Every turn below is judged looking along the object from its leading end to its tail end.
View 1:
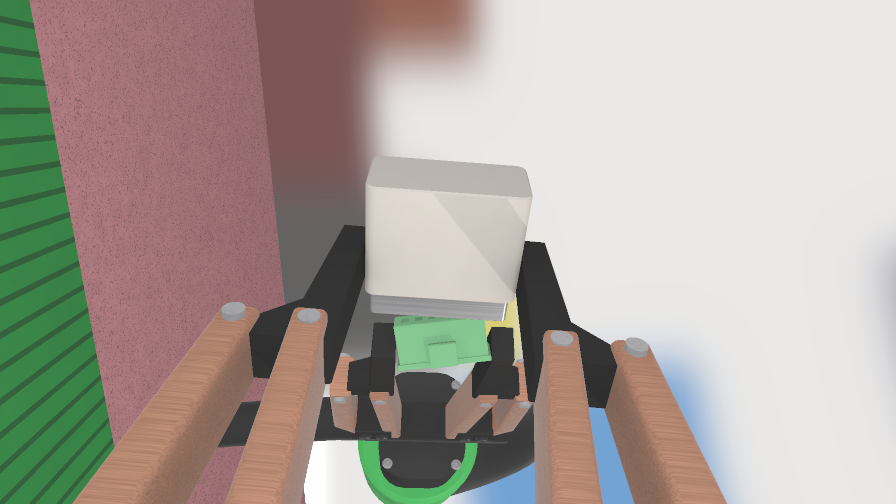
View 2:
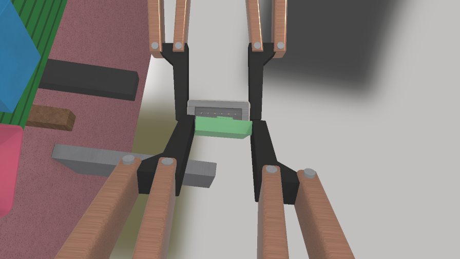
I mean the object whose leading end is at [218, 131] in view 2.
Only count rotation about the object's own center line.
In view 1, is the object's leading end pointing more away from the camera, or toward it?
Toward
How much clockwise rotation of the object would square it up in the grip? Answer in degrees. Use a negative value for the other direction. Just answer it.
-2
